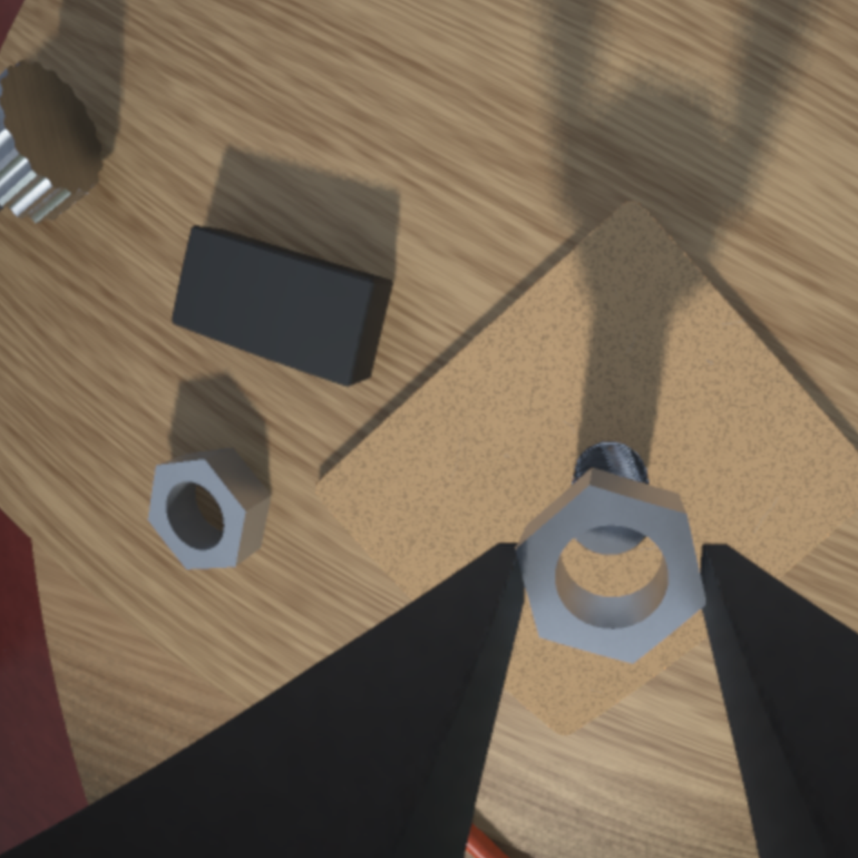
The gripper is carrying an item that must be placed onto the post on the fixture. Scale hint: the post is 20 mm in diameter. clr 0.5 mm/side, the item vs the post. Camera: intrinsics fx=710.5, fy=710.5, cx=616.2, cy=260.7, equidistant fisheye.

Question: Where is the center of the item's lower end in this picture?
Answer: [612, 551]
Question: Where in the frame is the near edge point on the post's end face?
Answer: [610, 477]
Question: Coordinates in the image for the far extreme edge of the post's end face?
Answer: [609, 554]
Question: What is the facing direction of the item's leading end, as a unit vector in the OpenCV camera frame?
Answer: [0.00, 0.10, 1.00]
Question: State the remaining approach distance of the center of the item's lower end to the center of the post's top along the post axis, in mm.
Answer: 10.1 mm
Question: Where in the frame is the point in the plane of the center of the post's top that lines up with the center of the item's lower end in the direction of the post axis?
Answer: [612, 534]
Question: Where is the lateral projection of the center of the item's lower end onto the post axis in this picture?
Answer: [609, 532]
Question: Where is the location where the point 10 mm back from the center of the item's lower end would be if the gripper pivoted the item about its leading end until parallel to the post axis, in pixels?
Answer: [611, 569]
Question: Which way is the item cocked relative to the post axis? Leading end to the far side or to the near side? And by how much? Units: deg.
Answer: 4° to the far side
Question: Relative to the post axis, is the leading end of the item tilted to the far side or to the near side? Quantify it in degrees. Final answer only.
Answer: 4° to the far side
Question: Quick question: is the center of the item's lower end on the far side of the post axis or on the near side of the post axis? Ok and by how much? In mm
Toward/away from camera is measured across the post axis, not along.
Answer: 4.2 mm to the far side
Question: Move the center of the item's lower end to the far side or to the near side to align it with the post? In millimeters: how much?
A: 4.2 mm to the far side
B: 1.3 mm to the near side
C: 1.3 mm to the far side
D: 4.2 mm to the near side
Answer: D
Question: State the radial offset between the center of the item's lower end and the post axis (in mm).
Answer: 4.3
